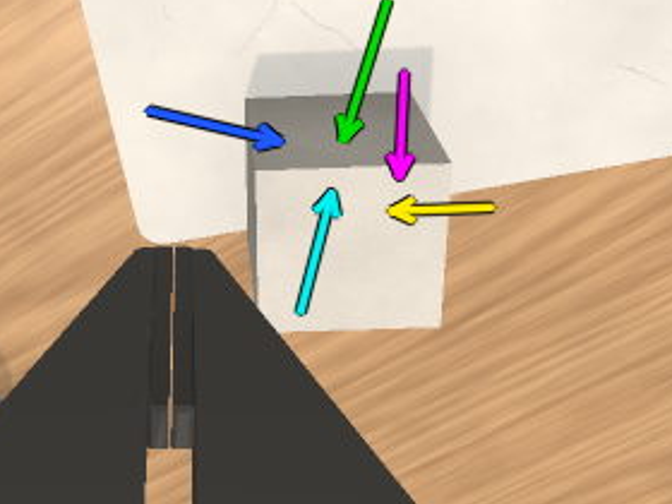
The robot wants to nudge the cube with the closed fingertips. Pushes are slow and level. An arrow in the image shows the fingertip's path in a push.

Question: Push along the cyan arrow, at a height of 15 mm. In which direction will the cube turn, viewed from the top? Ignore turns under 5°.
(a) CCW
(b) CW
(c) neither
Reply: c

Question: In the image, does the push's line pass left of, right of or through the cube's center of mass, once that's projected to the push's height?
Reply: Through it

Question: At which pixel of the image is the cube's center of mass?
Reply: [337, 206]

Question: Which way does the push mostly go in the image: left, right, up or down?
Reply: up
